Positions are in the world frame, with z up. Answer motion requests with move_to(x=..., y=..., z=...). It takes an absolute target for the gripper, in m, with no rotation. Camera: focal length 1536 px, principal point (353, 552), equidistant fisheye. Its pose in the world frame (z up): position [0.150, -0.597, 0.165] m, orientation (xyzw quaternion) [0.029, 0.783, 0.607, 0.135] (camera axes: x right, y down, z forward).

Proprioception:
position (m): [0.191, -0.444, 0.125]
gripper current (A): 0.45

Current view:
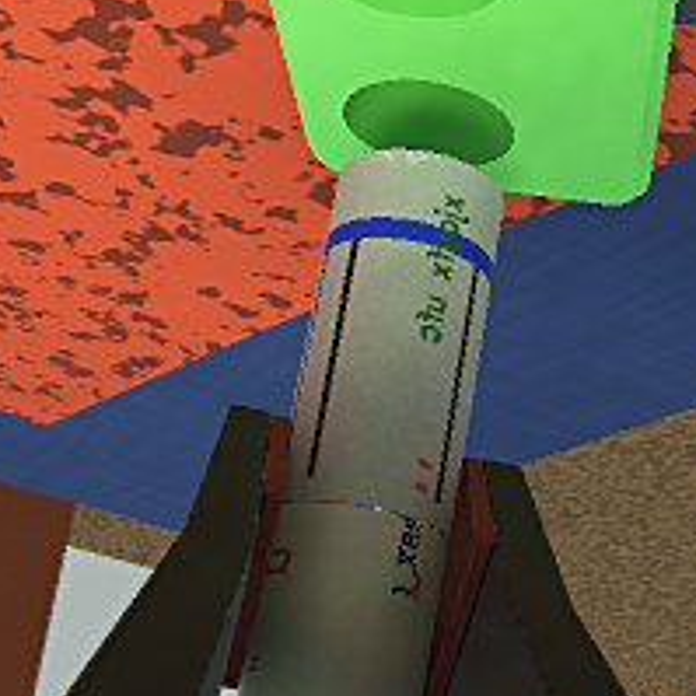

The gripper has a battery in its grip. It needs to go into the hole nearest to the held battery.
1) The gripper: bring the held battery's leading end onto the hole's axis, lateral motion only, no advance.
move_to(x=0.192, y=-0.441, z=0.125)

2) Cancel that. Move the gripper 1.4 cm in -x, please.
move_to(x=0.177, y=-0.444, z=0.125)
